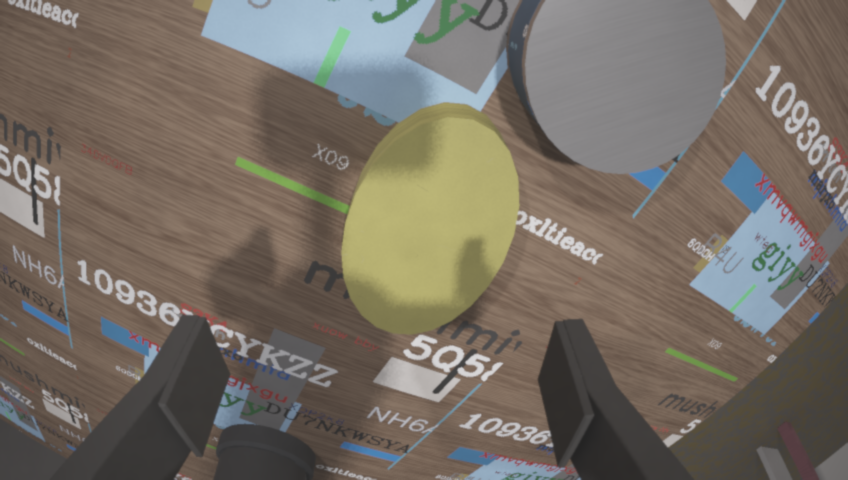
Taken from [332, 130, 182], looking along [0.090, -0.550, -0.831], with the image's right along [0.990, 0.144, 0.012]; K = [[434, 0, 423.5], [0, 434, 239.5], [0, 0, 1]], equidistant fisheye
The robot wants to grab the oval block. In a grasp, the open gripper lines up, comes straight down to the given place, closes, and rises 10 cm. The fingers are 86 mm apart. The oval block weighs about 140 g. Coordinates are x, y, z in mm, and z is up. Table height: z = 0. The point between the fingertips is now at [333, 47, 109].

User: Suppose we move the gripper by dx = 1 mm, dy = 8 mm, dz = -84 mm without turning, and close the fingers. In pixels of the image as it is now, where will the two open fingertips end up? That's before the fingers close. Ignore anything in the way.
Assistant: [292, 180] and [503, 180]

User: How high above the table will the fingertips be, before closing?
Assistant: 26 mm

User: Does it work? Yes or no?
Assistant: No
